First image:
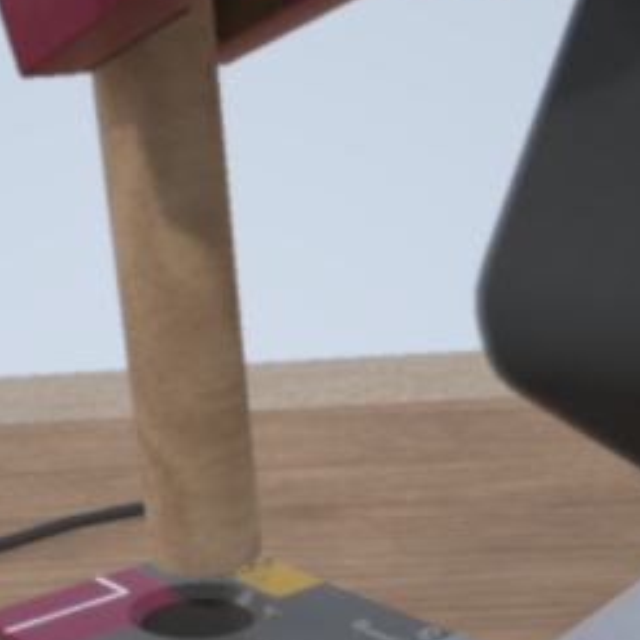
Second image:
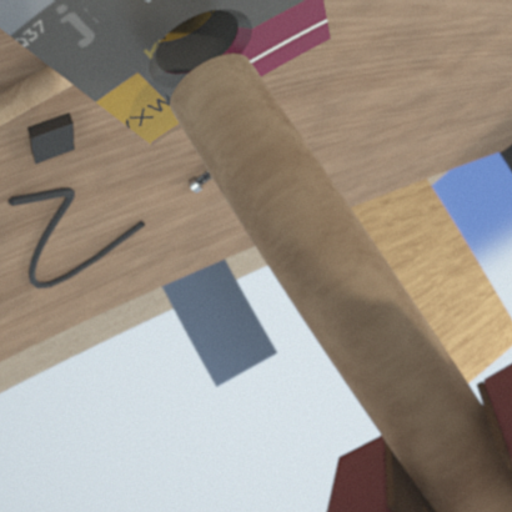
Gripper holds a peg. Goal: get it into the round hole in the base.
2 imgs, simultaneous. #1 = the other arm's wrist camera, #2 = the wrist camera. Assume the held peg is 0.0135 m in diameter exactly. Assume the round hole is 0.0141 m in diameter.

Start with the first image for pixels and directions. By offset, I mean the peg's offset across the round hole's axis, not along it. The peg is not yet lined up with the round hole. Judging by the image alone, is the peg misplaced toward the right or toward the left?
Toward the right

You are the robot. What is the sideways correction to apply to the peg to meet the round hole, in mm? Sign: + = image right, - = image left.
-1.4 mm

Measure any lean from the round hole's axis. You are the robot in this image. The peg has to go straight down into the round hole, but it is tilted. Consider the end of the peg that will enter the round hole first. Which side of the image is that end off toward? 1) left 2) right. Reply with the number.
2
